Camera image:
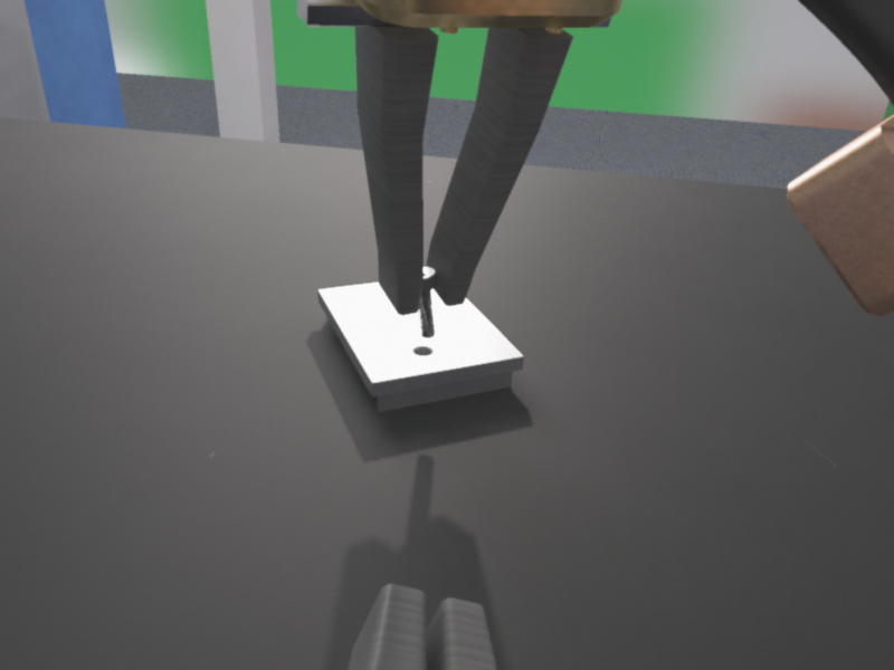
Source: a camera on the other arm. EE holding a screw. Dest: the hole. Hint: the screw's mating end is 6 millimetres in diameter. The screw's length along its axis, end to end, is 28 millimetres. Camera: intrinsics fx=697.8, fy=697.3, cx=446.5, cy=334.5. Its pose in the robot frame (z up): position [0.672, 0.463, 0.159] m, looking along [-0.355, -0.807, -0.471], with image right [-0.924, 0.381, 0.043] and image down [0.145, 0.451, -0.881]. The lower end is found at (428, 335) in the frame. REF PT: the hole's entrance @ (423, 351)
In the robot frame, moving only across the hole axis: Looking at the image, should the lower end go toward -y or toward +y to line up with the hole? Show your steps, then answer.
Move to the right ≈ -2.0 mm, along [-0.93, 0.37, 0.00]
Move away from the viewer ≈ 4.3 mm, along [-0.37, -0.93, 0.00]
y: -2.0 × 0.37 + 4.3 × -0.93 = -4.7 mm
Final answer: -y
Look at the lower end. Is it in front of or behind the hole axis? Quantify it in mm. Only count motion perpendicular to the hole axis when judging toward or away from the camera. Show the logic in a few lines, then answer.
Lower end at (428, 335), hole at (423, 351)
Gap along the axis ≈ 9.8 mm
Pushed straight in, it lands at (427, 356)
Its miss has a component of 5.2 px toward the viewer
Scale that way ≈ 1.2 px/mm
Offset = 5.2 / 1.2 = 4.3 mm
Final answer: in front, 4.3 mm
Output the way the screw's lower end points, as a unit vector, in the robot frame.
[-0.12, 0.03, -0.99]
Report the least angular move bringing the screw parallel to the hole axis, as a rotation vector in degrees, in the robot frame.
[-2, -7, 0]
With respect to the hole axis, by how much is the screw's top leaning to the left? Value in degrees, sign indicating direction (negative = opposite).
+7
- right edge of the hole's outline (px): (432, 351)
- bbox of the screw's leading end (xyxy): [421, 331, 435, 338]
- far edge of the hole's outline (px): (423, 346)
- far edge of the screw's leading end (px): (428, 331)
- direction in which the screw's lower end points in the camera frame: [0.08, 0.87, 0.49]
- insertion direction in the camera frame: [-0.04, 0.88, 0.47]
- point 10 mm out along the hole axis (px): (423, 329)
